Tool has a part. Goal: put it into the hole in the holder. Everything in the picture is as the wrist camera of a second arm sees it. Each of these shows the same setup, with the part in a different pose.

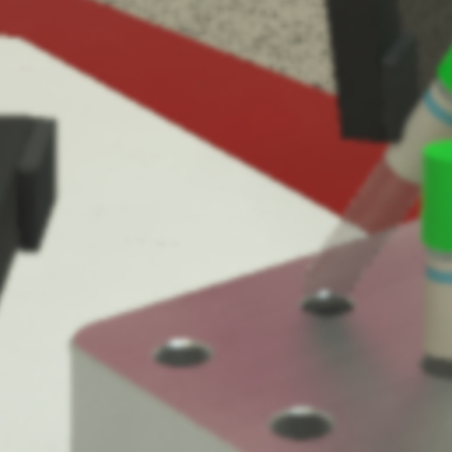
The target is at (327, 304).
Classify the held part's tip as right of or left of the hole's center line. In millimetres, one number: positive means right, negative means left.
-2.1
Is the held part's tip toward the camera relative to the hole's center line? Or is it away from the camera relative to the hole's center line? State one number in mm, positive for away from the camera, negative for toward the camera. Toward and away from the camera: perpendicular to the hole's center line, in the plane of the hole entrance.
-0.2
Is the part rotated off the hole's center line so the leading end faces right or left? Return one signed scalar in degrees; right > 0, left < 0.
-28.8
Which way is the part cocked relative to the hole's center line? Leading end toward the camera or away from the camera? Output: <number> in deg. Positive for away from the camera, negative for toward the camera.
+14.4

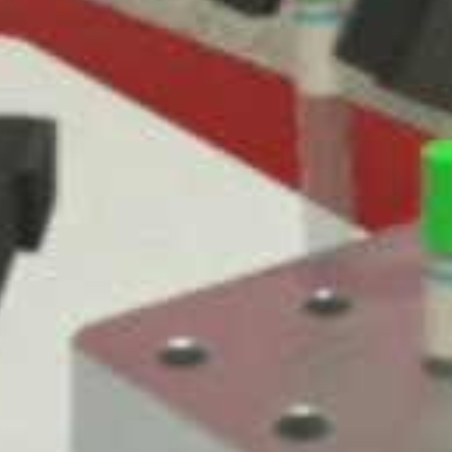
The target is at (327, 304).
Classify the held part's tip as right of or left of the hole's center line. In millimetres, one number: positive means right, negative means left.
+0.4
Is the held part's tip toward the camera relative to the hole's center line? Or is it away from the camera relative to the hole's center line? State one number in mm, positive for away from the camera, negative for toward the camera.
+1.3
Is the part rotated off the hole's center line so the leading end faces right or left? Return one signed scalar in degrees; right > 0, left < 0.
+3.4
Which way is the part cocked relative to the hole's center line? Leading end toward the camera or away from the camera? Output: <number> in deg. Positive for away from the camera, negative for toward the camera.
-1.2

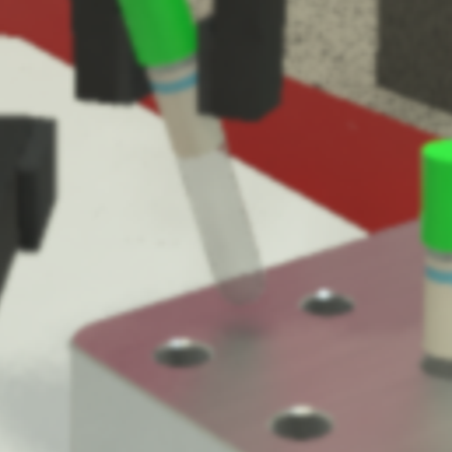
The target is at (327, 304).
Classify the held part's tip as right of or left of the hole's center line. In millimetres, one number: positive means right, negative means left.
-13.3
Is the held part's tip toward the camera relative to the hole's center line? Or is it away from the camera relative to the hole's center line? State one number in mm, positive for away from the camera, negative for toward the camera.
-2.6
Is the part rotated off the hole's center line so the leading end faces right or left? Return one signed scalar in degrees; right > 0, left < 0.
+14.3
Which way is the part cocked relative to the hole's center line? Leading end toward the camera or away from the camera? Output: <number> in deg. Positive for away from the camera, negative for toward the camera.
+12.3

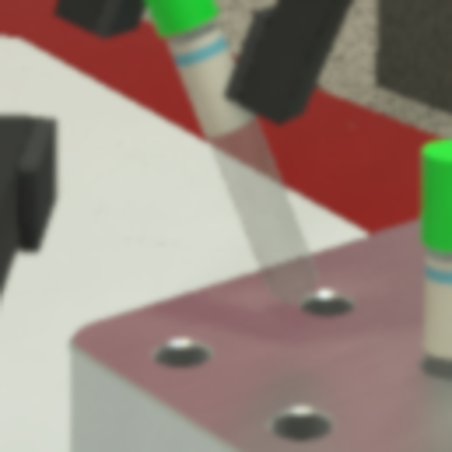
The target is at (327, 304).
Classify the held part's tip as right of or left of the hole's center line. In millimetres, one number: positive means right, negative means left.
-4.4
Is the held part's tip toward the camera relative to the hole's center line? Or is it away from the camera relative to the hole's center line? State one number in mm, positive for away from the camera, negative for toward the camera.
-13.2
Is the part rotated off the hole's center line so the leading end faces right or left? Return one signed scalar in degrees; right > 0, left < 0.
+21.5
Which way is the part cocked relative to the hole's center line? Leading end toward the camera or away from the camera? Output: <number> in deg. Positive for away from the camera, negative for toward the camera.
-1.3

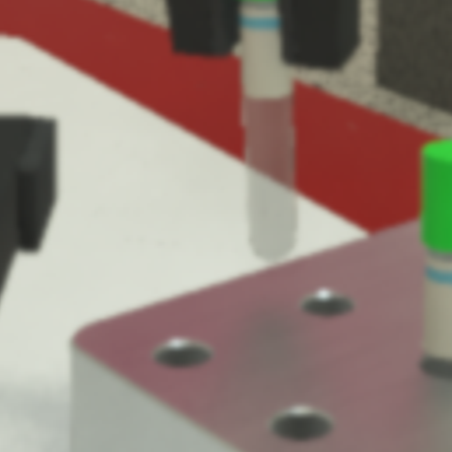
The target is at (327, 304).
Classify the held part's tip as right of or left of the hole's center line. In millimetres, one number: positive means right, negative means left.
-9.2
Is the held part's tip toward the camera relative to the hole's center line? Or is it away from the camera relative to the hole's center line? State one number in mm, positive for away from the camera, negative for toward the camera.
+7.6
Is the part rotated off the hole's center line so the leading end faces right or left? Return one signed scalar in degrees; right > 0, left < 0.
+2.0
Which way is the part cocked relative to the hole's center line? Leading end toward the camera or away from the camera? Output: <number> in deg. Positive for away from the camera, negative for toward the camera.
+3.4

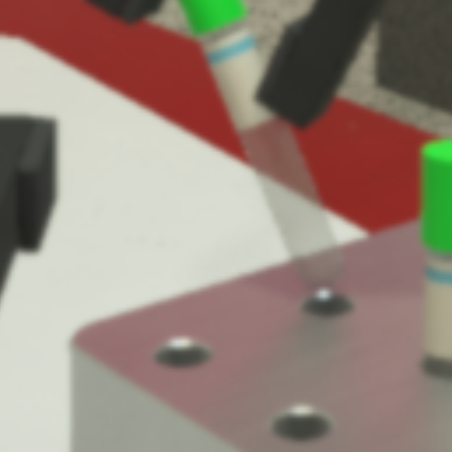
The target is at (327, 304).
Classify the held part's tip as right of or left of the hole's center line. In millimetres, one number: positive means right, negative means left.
+0.2
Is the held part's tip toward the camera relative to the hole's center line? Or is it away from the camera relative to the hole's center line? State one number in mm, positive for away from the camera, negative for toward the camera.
+1.4
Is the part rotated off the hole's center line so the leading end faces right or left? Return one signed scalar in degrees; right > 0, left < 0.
+23.2
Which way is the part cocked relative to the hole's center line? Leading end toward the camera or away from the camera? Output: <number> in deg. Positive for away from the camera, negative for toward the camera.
-9.2

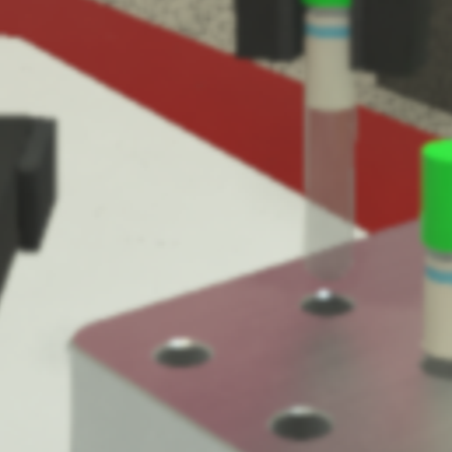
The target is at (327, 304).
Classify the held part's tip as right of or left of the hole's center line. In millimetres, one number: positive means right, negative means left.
0.0
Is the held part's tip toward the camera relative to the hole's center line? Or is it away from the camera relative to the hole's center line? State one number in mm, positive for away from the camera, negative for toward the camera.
0.0
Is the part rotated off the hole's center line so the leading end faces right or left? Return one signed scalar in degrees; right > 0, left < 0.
0.0
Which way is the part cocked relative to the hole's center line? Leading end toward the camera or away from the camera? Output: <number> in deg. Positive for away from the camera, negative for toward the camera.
0.0

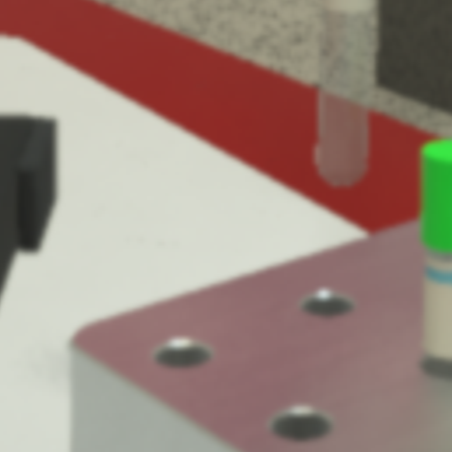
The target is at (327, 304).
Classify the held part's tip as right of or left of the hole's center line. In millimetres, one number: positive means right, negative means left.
+2.0
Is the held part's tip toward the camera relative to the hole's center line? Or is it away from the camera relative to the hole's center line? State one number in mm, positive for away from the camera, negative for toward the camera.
+2.0
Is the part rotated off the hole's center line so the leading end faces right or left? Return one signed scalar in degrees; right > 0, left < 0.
-0.9
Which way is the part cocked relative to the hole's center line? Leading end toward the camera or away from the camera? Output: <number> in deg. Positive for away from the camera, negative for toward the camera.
+0.4
